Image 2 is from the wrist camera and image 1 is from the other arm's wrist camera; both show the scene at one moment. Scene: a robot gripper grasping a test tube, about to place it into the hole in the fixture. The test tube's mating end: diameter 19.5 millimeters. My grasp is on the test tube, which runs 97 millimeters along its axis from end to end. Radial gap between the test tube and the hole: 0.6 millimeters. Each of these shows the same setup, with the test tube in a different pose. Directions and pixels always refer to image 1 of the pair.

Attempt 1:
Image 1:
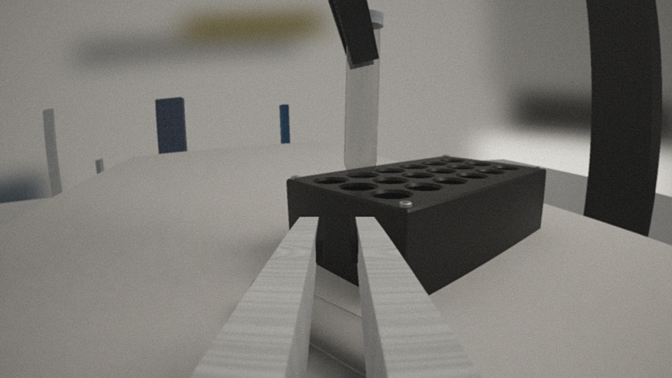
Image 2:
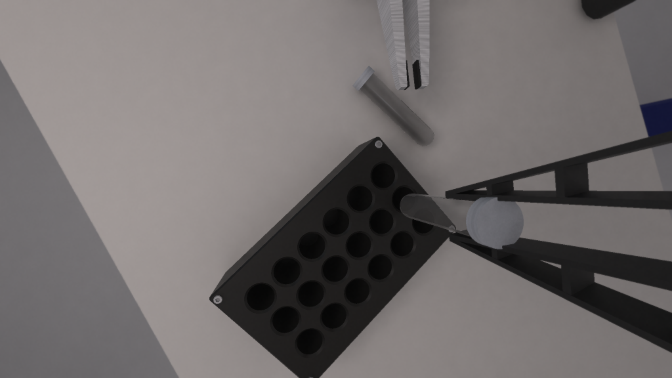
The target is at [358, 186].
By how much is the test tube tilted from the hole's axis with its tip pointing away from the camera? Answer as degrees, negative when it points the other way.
1

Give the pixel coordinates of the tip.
[359, 176]

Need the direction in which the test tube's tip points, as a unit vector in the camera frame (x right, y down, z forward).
[-0.02, 0.97, 0.24]

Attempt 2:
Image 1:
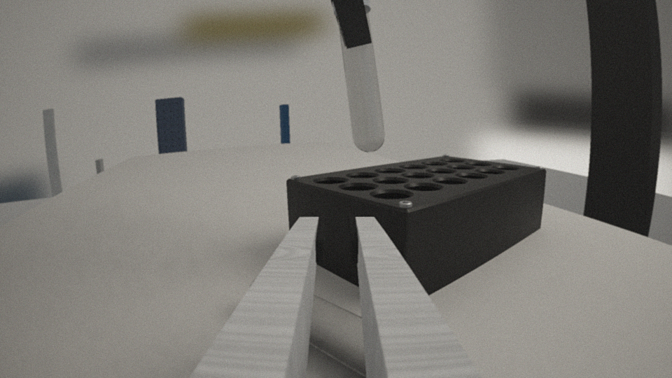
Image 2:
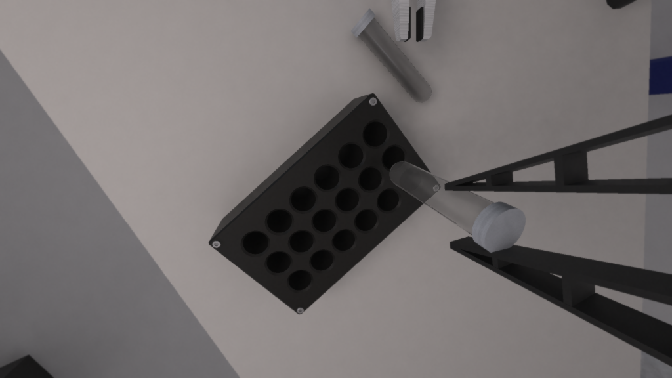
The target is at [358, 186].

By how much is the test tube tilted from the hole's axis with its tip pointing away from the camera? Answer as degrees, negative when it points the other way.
-7

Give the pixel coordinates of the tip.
[370, 151]

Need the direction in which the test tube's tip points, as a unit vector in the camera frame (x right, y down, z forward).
[0.12, 0.99, 0.10]

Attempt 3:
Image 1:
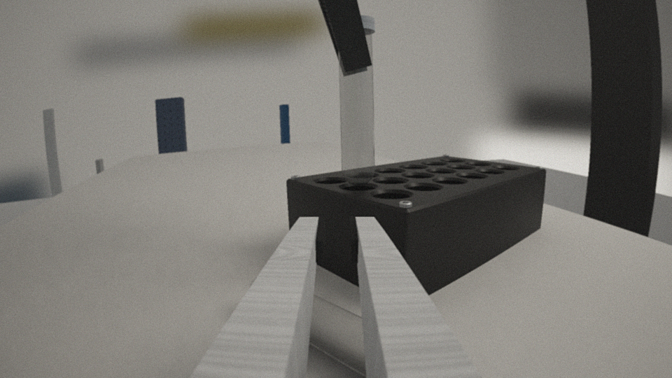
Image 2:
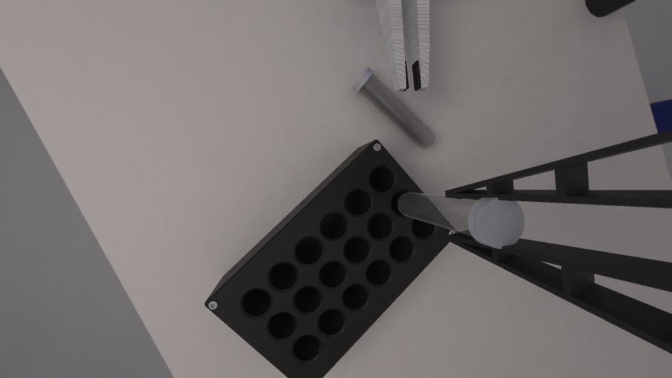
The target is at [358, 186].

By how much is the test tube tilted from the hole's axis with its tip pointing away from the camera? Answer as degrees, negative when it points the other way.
0

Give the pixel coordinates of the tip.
[358, 185]

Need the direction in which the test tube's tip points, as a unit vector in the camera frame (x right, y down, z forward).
[0.03, 0.97, 0.22]

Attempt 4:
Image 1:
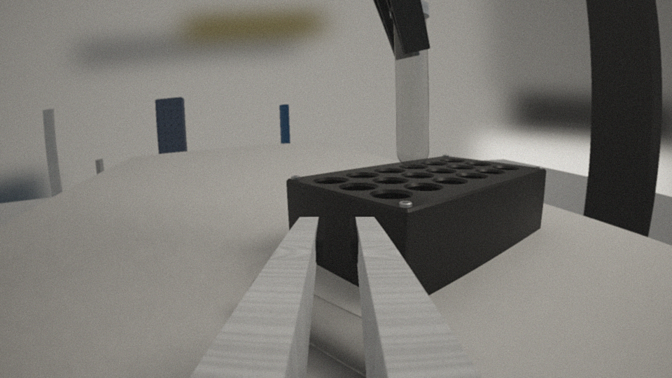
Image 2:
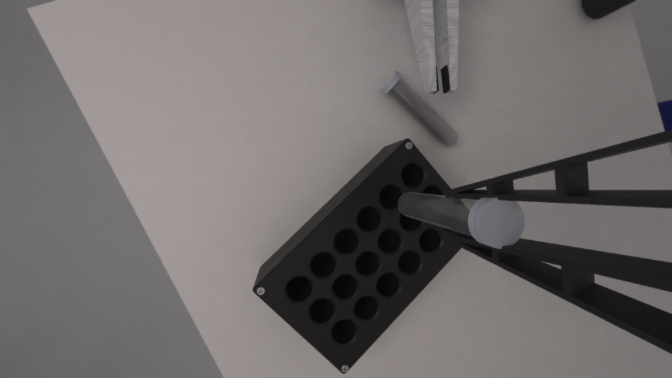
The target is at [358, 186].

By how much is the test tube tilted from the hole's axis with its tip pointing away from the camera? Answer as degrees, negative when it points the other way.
0

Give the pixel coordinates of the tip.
[412, 167]

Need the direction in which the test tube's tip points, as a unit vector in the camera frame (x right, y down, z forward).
[0.03, 0.97, 0.22]

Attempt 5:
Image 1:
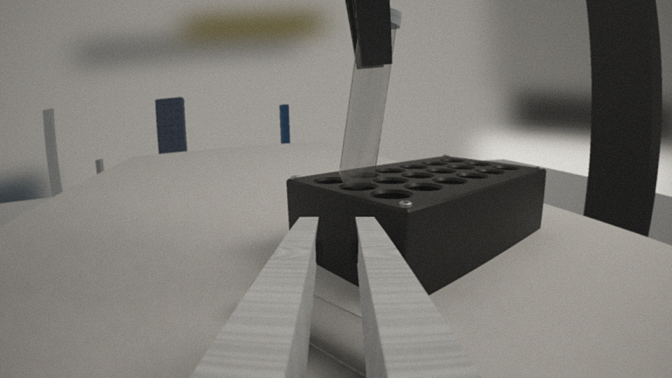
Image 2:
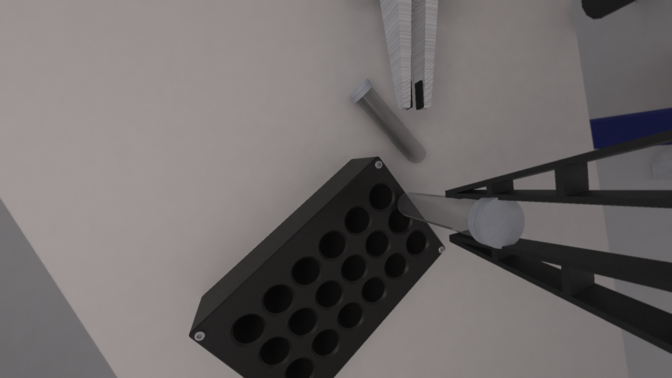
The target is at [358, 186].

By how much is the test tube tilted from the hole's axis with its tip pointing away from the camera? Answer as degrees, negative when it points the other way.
2

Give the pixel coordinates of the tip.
[354, 188]

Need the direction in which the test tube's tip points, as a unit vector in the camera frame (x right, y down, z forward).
[-0.13, 0.95, 0.27]

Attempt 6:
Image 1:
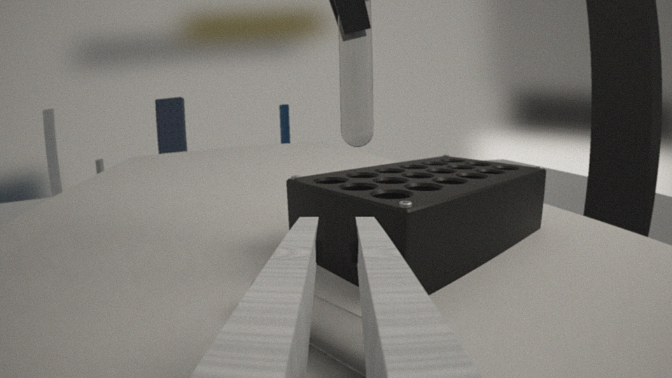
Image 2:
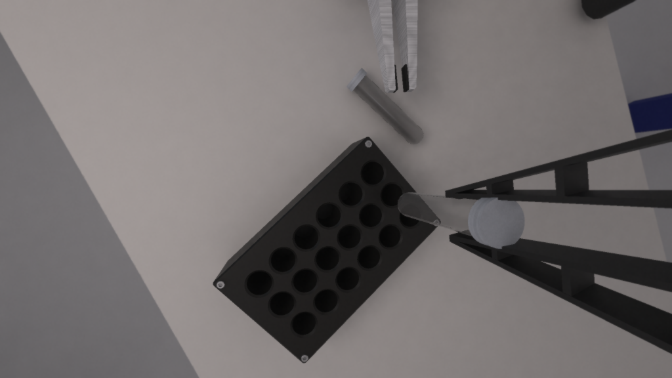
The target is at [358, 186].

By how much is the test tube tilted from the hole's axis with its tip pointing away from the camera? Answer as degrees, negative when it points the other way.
2

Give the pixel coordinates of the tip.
[357, 146]

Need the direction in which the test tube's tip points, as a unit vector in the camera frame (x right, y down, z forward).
[0.02, 0.97, 0.25]
